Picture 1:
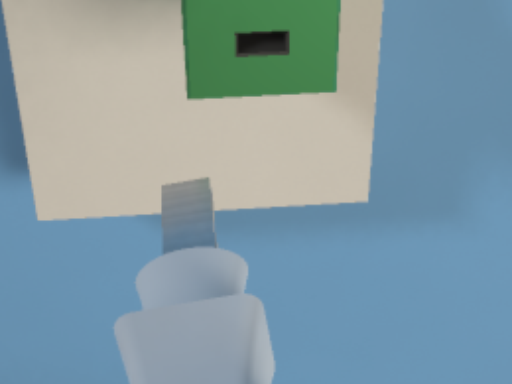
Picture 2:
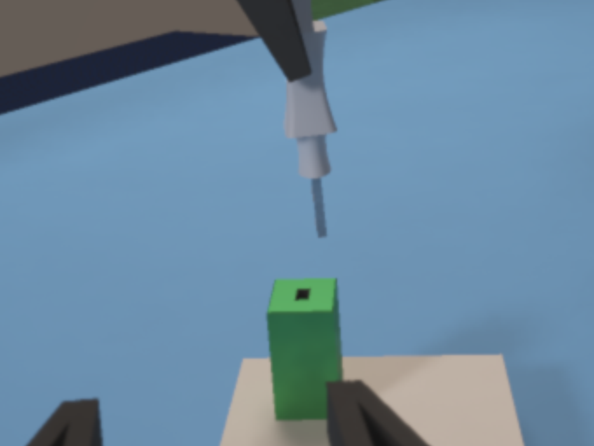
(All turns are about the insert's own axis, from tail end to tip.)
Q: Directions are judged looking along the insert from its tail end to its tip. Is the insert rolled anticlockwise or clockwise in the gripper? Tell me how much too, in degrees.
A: Anticlockwise, 8°

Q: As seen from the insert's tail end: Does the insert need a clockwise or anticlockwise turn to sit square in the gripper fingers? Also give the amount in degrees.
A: Clockwise, 8°

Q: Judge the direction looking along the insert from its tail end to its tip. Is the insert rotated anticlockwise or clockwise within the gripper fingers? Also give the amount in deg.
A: Anticlockwise, 8°

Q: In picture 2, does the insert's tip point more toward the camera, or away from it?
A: Away
